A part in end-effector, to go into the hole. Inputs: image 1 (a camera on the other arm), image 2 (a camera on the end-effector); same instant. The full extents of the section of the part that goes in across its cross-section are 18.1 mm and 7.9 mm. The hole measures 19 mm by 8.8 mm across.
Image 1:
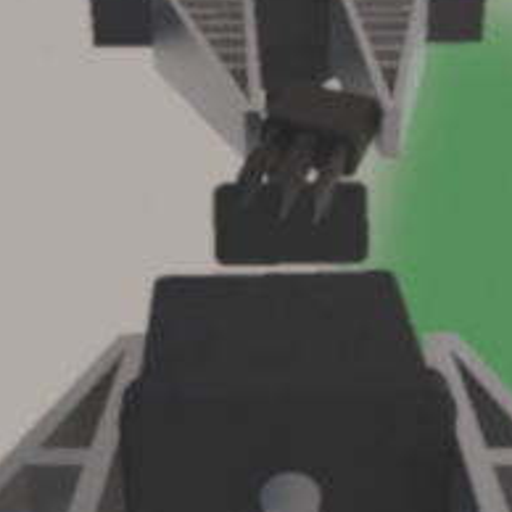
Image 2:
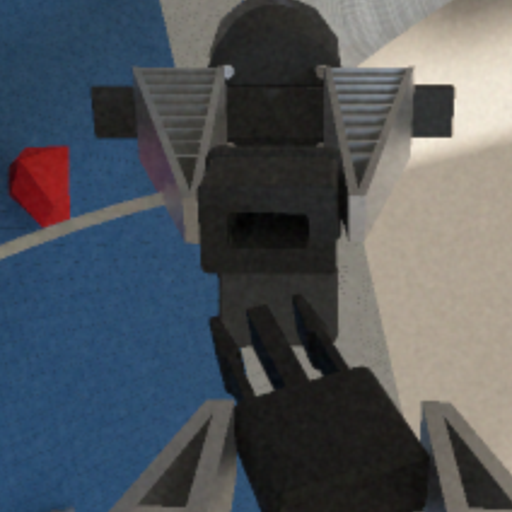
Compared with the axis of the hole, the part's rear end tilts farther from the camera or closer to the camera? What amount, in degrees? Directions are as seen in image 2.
Farther, 2.9°

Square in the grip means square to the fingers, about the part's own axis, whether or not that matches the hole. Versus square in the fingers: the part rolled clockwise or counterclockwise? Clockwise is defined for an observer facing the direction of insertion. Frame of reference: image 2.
Counterclockwise

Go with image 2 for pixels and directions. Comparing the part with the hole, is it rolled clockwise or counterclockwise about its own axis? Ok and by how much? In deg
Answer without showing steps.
Counterclockwise, 7.3°

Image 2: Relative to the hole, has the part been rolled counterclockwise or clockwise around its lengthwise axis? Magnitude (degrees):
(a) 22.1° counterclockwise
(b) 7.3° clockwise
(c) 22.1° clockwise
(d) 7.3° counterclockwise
d

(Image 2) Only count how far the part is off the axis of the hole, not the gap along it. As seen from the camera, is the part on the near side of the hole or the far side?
near
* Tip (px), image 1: (274, 202)
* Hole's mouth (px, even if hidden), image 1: (275, 342)
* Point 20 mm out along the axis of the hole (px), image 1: (269, 276)
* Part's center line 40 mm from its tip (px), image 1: (326, 119)
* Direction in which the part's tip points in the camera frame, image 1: [-0.28, 0.51, -0.81]
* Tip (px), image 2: (258, 324)
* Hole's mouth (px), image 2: (267, 231)
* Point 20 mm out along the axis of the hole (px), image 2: (261, 262)
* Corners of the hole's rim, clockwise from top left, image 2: (226, 212), (308, 213), (308, 249), (227, 248)
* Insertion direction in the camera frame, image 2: [0.00, -0.41, 0.91]
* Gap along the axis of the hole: 59 mm
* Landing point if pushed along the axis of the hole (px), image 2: (278, 214)
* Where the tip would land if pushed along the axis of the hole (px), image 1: (293, 367)

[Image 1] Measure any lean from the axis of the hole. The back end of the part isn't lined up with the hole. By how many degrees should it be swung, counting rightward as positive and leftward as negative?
-20.3°

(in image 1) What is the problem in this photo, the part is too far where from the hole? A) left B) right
B
